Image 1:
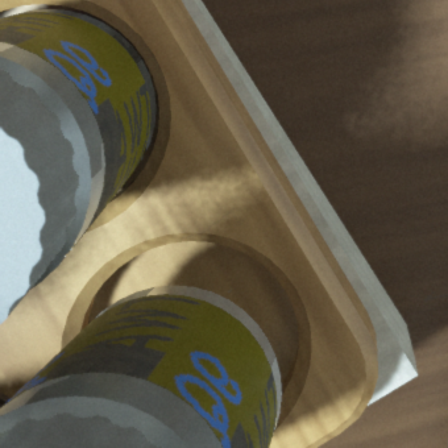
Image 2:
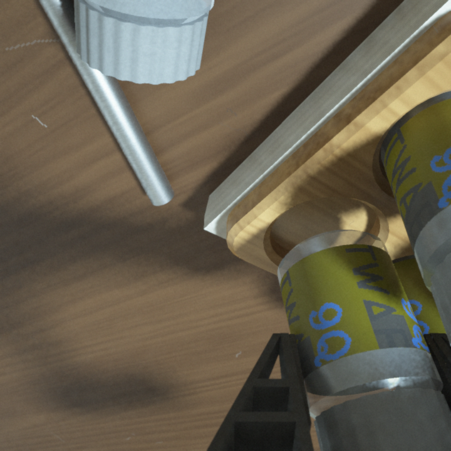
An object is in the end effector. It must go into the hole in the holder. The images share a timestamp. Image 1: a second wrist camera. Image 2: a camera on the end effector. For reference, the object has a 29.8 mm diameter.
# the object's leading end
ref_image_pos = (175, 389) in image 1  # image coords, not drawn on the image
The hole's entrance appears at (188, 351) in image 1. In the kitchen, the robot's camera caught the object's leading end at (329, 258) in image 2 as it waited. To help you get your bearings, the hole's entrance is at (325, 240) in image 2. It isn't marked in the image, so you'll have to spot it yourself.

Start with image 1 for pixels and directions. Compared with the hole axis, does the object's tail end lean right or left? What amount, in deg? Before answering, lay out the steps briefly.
Leading end at (175, 389)
10 mm back along its center line: (155, 421)
If it were straight, that would be at (162, 428)
The difference has a component of 9.0 px left
At about 7.93 px/mm, that's 9.0 / 7.93 = 1.1 mm
Its tail end leans asin(1.1 / 10) = 6° that way, so its leading end points right
Answer: 6° left
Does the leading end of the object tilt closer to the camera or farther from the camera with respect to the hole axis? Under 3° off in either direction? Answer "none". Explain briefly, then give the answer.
Leading end at (175, 389)
10 mm back along its center line: (155, 421)
If it were straight, that would be at (162, 428)
The difference has a component of 5.1 px closer to the camera
At about 7.71 px/mm, that's 5.1 / 7.71 = 0.7 mm
Its tail end leans asin(0.7 / 10) = 4° that way, so its leading end points farther from the camera
Answer: farther
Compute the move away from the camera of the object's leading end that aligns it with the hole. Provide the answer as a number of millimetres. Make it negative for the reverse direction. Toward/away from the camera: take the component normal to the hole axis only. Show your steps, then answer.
Image 1: leading end at (175, 389), hole at (188, 351)
Image 2: leading end at (329, 258), hole at (325, 240)
Let g be the gap along the axis, d the offset away from image 1's camera, and s the offset to the right in image 1
s ≈ 0.1 mm
In image 1 it looks 4.9 mm out along the axis: 0.45 g + 0.9 d = 4.9
In image 2 it looks 5.0 mm out along the axis: 0.79 g - 0.61 d - 0.11 s = 5.0
Solving: g = 7.6 mm, d = 1.6 mm
Answer: -1.6
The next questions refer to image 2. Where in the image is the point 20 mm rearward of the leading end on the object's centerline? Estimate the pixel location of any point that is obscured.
(350, 325)
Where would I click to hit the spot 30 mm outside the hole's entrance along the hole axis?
(342, 335)
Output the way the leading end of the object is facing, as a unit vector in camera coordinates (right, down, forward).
[-0.12, -0.78, 0.61]
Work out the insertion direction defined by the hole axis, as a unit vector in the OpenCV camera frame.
[0.00, -0.75, 0.66]
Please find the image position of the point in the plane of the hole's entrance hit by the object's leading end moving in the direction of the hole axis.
(325, 236)
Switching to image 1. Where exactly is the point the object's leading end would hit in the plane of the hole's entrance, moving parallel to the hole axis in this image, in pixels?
(184, 362)
